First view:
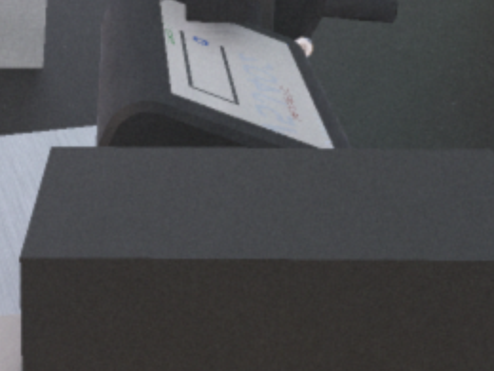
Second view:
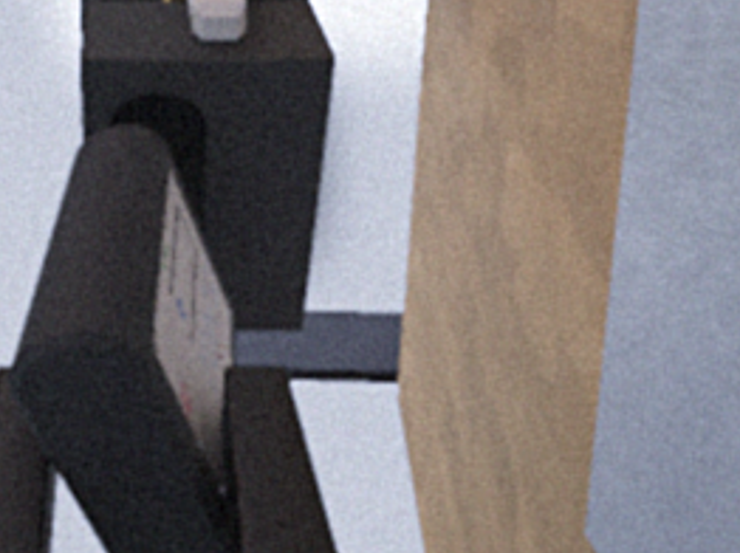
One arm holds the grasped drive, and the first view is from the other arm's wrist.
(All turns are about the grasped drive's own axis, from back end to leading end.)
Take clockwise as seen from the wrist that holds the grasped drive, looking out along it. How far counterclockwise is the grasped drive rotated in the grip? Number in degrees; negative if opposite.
22
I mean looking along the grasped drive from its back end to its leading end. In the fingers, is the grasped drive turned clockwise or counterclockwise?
counterclockwise
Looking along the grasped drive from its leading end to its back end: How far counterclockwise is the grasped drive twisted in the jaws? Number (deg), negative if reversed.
-22
